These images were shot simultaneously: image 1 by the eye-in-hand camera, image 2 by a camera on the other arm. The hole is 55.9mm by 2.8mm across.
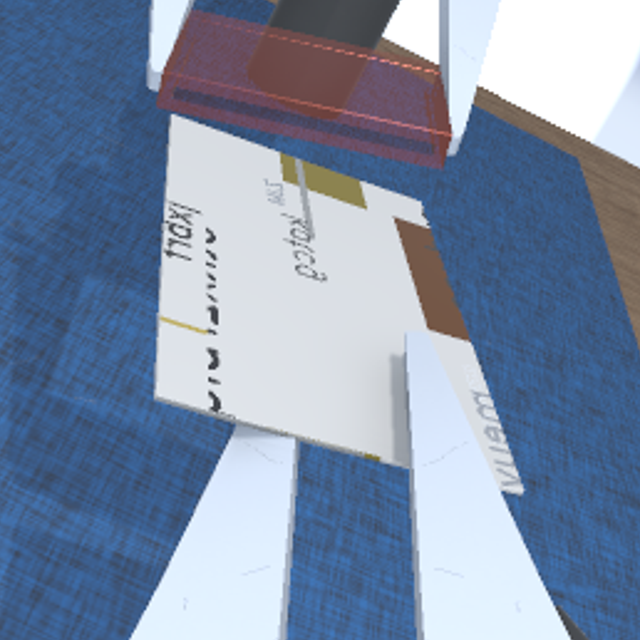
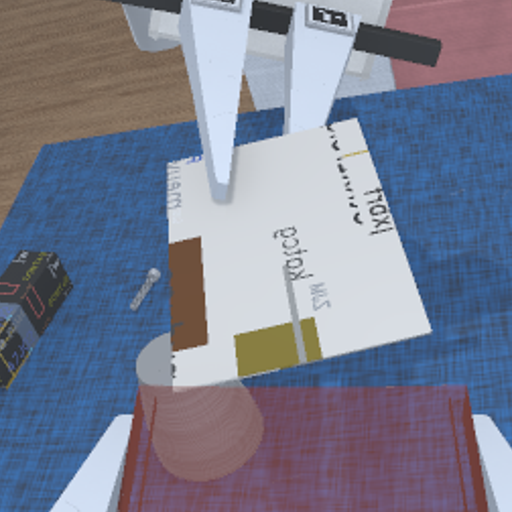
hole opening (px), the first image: (304, 121)
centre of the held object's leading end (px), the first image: (298, 160)
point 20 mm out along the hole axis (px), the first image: (299, 163)
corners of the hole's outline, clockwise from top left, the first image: (173, 86), (436, 144), (432, 156), (171, 98)
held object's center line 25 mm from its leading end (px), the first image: (309, 223)
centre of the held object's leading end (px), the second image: (302, 364)
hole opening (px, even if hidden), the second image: (302, 401)
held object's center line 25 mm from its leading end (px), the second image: (287, 284)
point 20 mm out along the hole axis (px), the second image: (302, 329)
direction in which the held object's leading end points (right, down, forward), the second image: [0.13, 0.55, -0.82]
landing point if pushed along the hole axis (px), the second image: (302, 411)
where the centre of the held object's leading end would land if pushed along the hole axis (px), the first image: (301, 134)

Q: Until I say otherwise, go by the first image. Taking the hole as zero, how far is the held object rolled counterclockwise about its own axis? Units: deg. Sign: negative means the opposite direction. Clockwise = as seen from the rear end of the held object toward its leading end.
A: -11.2

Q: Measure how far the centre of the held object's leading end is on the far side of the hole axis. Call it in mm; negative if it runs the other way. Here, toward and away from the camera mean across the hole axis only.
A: 3

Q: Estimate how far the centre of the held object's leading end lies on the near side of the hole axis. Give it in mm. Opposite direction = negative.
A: -3

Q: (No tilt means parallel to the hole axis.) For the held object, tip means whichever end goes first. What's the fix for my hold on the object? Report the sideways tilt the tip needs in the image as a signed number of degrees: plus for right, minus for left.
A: 7.4°

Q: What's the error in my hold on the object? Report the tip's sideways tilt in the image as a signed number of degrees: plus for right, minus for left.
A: -7.4°

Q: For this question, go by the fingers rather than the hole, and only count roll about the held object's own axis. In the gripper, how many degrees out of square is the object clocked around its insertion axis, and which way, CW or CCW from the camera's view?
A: 24.3° CW

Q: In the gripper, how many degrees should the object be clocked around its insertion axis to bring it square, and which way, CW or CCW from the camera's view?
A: 24.3° CCW

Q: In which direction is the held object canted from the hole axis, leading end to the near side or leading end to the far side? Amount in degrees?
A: near side, 0.8 deg

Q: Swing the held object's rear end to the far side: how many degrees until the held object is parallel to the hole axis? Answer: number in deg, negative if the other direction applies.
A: -0.8

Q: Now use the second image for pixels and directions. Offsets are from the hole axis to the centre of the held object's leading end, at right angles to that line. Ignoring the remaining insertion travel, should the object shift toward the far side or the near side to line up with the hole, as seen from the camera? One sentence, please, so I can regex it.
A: It should shift toward the near side.
